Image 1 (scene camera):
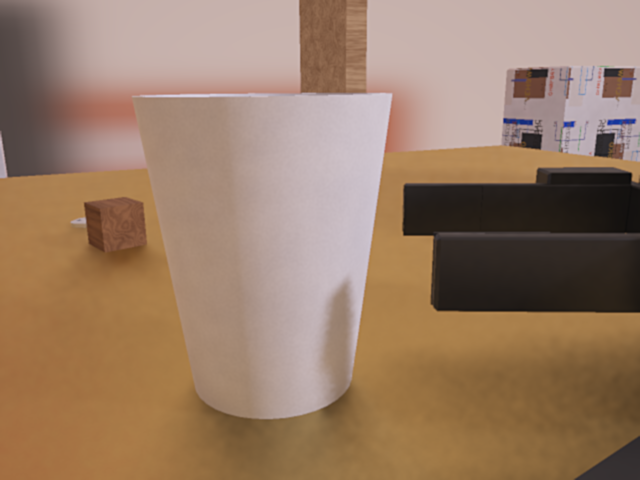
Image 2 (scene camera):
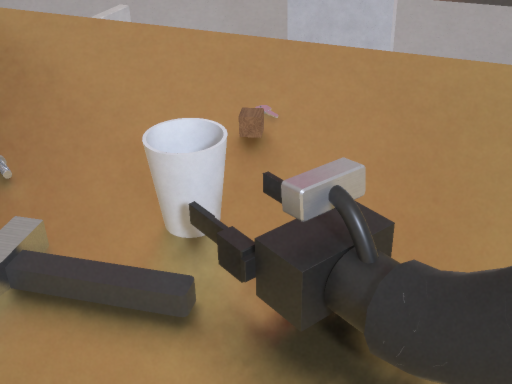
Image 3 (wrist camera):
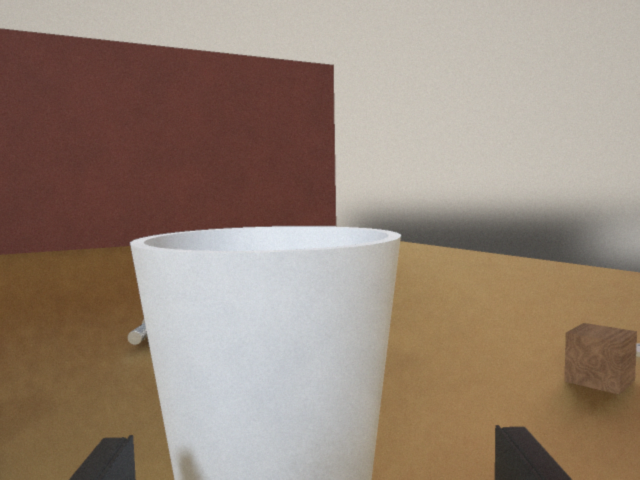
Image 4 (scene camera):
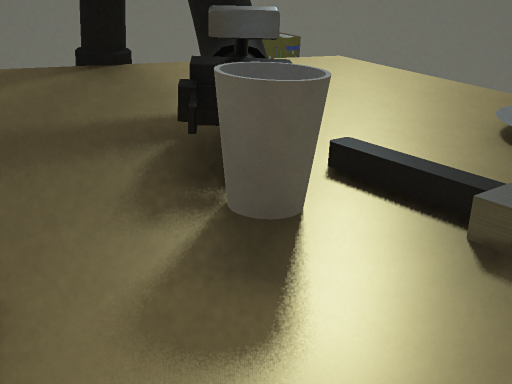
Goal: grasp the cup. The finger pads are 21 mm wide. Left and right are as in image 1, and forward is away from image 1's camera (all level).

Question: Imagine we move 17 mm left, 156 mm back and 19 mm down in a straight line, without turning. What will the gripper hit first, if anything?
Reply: The hammer
